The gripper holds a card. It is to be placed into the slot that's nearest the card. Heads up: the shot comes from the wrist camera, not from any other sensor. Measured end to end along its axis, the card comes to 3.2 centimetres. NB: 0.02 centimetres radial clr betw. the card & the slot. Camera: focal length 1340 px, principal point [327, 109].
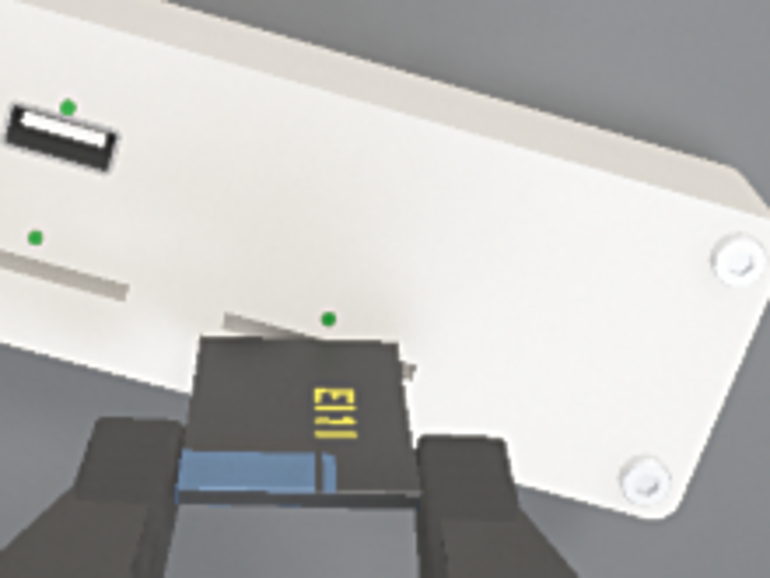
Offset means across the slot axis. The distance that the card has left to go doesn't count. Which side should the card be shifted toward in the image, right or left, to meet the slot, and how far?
Right, 2.5 mm
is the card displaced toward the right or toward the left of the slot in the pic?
toward the left
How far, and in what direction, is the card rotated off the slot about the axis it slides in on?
14 degrees counterclockwise
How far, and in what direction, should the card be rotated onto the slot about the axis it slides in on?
14 degrees clockwise
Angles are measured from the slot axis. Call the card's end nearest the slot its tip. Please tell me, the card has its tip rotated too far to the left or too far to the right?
Too far to the left.
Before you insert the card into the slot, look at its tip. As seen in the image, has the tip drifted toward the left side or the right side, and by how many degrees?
The left side, 2 degrees
